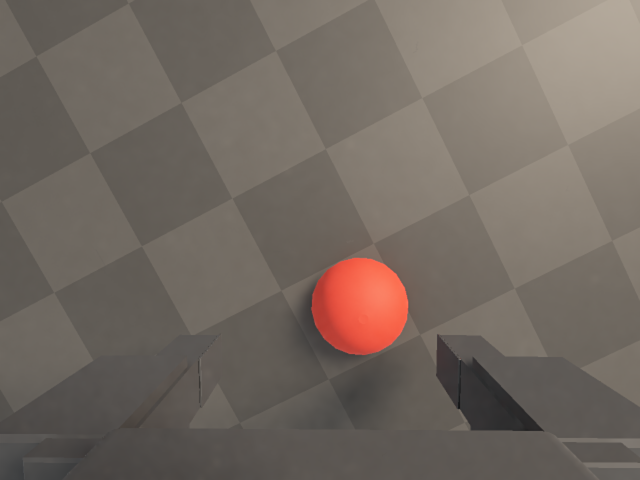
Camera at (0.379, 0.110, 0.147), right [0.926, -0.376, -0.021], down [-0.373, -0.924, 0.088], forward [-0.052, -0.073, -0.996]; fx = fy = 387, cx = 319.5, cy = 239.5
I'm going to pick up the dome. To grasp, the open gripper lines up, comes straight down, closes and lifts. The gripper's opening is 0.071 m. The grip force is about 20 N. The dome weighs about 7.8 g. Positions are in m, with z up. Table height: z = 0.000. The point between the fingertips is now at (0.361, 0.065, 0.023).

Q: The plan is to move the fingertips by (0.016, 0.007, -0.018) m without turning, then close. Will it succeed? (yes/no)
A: yes

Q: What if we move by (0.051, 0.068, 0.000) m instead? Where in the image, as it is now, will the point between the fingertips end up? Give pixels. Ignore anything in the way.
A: (399, 99)
